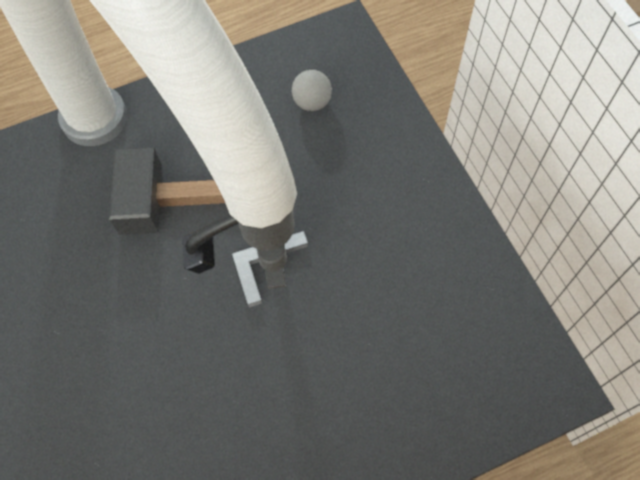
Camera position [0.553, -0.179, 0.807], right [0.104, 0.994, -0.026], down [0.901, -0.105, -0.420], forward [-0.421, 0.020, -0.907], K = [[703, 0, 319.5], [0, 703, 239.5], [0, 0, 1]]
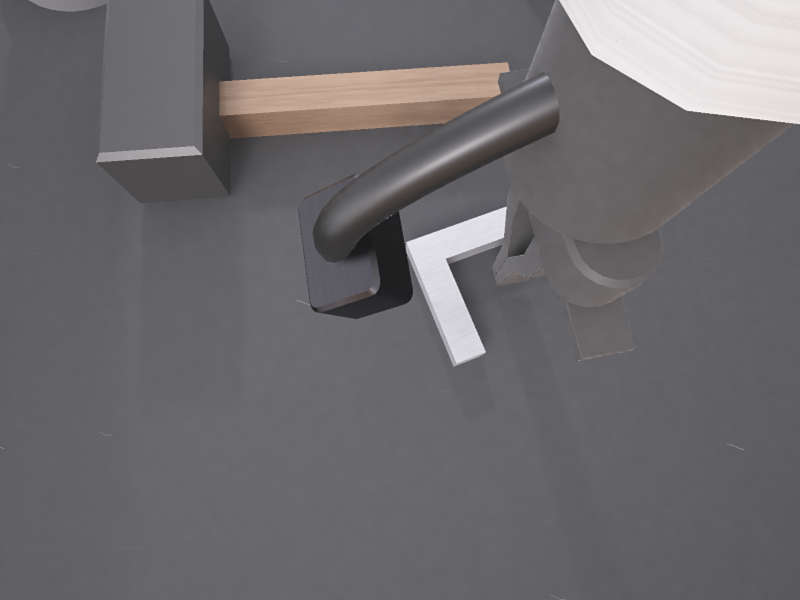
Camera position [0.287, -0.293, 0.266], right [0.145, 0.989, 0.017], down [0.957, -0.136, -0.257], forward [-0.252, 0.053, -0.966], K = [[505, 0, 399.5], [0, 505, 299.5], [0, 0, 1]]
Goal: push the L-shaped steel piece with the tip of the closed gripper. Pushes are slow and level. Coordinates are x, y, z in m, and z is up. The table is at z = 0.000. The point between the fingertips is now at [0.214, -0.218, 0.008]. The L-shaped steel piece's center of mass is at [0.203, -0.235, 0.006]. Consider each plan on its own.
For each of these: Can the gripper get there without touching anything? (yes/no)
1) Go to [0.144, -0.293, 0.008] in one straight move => no
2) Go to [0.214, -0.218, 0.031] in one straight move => yes
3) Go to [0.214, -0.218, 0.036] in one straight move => yes
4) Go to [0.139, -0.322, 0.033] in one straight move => no
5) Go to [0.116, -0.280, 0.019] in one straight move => no
